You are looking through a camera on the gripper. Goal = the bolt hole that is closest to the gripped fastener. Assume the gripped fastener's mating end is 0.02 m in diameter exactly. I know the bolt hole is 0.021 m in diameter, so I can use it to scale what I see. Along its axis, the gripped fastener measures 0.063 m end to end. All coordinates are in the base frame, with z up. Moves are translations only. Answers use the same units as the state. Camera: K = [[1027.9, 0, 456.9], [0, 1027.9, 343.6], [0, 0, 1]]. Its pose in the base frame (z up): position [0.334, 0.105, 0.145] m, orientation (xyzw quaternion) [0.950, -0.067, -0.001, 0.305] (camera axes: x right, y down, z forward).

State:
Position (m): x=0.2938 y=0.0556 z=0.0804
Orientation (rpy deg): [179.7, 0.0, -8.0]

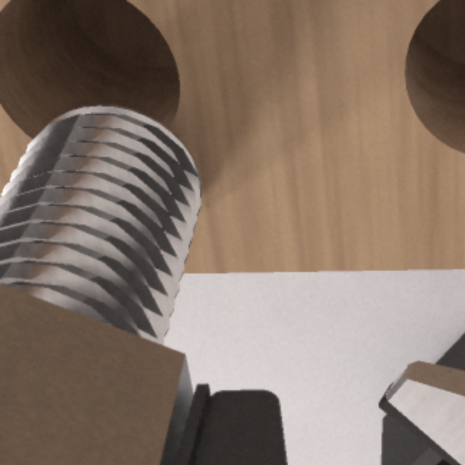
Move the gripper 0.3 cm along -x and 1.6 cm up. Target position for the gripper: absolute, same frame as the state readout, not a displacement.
x=0.2908 y=0.0556 z=0.0964

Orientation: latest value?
[179.7, 0.0, -8.0]
